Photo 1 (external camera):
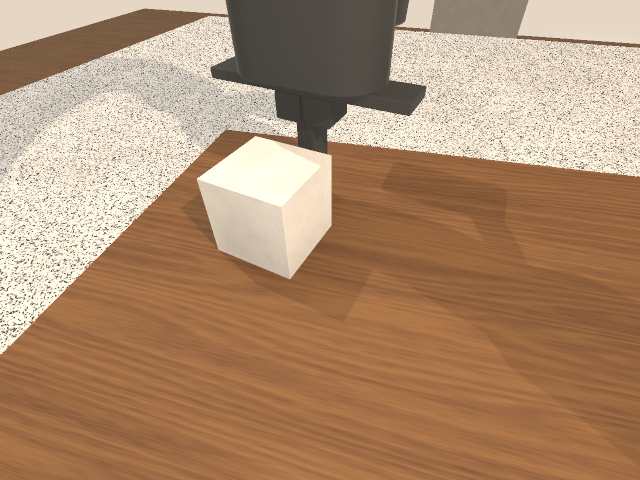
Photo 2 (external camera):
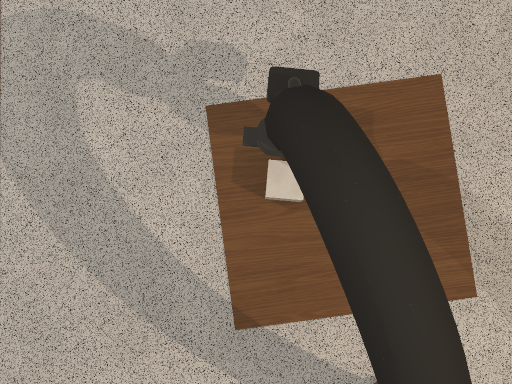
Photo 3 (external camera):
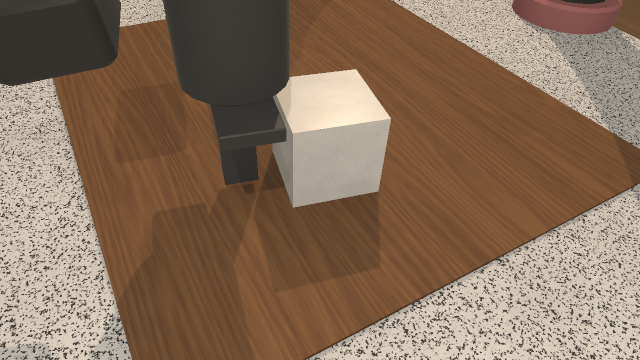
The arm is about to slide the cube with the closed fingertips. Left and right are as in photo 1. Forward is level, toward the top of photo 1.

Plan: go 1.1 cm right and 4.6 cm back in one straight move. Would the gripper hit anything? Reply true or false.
true
